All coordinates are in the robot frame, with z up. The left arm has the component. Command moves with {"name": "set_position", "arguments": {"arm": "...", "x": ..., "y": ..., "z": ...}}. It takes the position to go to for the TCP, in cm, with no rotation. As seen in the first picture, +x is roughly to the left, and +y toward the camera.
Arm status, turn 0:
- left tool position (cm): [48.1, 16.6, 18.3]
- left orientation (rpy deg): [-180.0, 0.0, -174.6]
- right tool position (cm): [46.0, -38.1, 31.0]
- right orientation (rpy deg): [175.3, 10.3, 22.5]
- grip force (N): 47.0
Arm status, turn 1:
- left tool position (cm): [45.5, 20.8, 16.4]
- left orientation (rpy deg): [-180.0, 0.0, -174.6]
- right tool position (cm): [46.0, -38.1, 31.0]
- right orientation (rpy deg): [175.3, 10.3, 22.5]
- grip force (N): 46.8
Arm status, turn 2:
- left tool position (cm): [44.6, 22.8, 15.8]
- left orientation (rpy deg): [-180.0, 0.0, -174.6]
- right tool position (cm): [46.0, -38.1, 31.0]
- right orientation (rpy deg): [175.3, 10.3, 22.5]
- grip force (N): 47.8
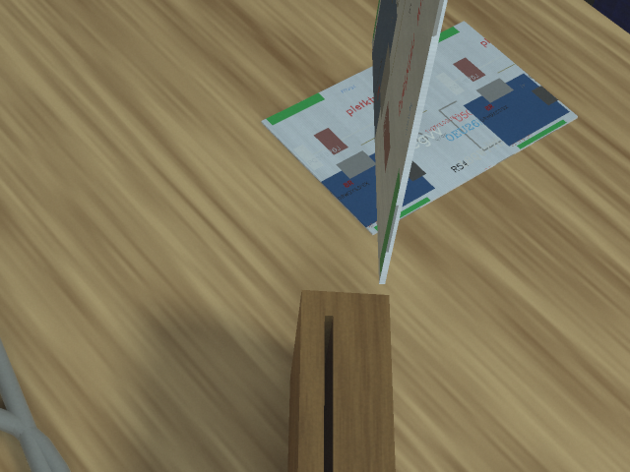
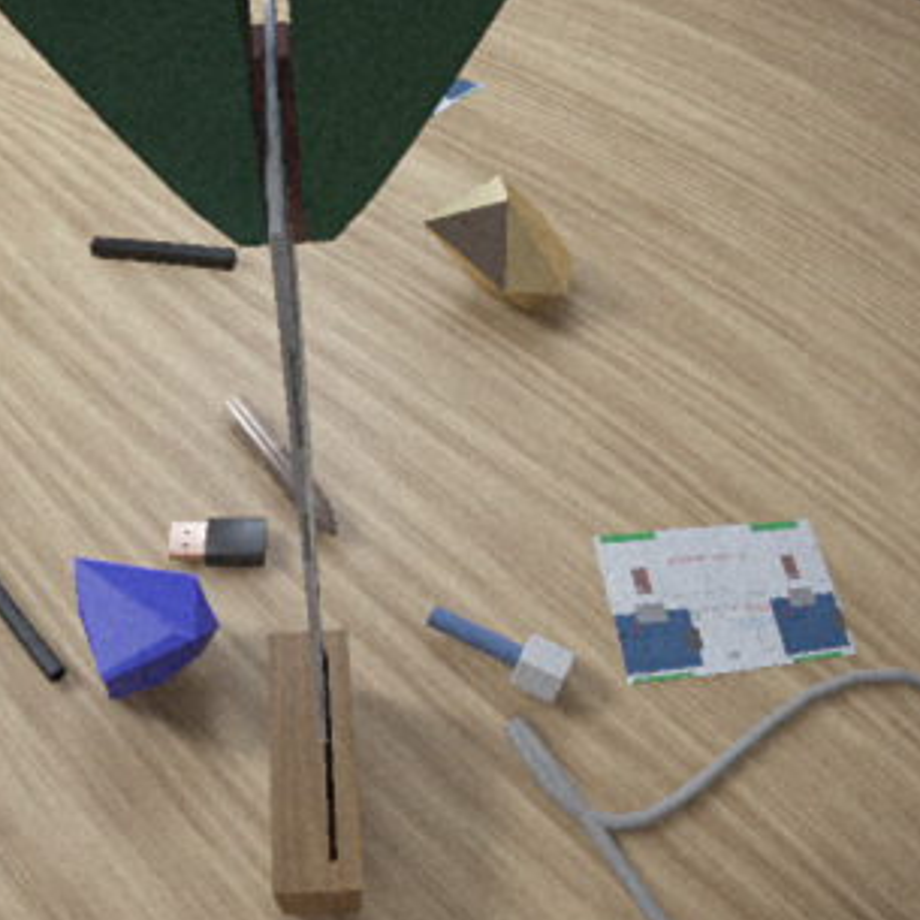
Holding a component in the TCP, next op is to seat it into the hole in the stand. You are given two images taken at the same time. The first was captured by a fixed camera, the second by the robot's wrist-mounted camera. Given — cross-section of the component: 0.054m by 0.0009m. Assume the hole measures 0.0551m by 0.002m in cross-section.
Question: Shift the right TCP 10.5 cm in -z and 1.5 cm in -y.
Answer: {"name": "set_position", "arguments": {"arm": "right", "x": 46.0, "y": -39.6, "z": 20.5}}
